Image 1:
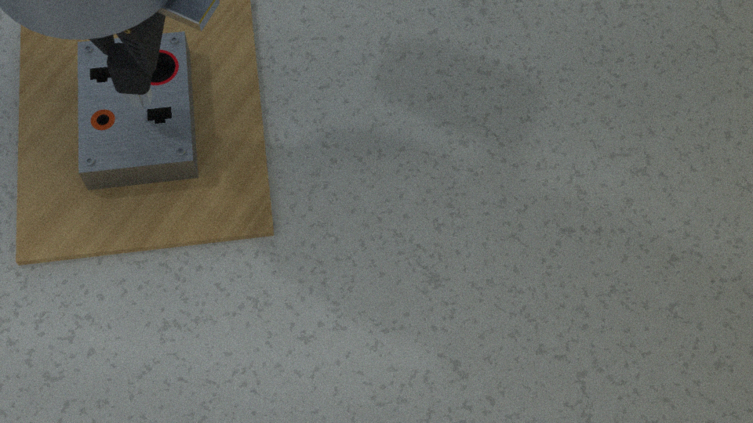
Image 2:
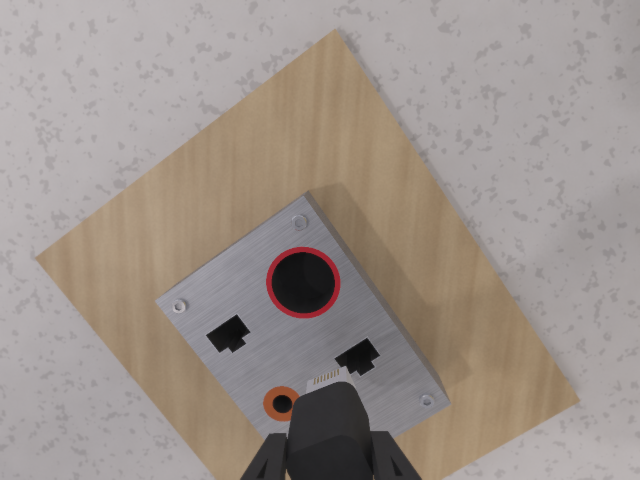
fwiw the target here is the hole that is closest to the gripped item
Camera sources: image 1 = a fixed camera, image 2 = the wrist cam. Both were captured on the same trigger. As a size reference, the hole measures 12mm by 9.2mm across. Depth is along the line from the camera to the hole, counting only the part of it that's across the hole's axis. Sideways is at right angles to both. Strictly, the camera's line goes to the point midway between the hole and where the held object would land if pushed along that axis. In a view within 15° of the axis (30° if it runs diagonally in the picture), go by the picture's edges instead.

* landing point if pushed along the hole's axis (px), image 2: [332, 363]
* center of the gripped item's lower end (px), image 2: [331, 383]
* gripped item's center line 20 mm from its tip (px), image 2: [330, 424]
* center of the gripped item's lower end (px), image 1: [139, 98]
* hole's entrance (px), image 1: [159, 113]
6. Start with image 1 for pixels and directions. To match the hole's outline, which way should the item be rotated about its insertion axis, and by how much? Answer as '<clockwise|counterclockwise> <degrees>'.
counterclockwise 11
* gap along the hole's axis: 11.6 mm
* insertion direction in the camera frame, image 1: [-0.02, 0.44, 0.90]
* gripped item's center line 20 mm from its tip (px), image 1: [131, 75]
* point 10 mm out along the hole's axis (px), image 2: [358, 372]
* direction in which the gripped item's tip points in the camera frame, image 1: [-0.03, 0.44, 0.90]
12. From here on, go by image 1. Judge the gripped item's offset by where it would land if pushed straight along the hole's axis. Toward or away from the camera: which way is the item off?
Away from the camera
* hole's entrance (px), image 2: [357, 357]
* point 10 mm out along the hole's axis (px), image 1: [155, 103]
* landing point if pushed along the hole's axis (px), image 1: [144, 111]
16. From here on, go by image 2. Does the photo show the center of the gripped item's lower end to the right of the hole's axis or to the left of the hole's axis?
left
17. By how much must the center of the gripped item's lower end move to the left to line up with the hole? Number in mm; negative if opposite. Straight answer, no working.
-7.6
